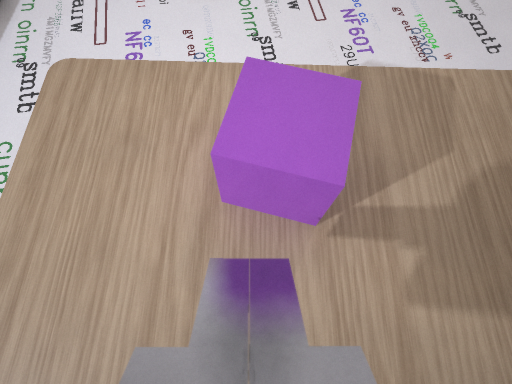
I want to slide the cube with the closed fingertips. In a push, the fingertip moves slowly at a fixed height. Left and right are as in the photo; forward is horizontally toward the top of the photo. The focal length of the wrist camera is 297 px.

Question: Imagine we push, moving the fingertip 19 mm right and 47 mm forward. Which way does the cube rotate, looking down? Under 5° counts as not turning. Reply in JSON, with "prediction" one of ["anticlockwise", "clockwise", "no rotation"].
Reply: {"prediction": "anticlockwise"}
